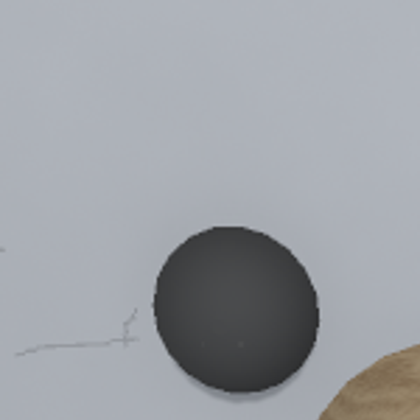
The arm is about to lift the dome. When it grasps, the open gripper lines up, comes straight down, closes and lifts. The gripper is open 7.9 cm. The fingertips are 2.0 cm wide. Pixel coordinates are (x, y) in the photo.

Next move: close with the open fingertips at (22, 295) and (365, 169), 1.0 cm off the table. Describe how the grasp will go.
It slips out of the fingers as they lift.
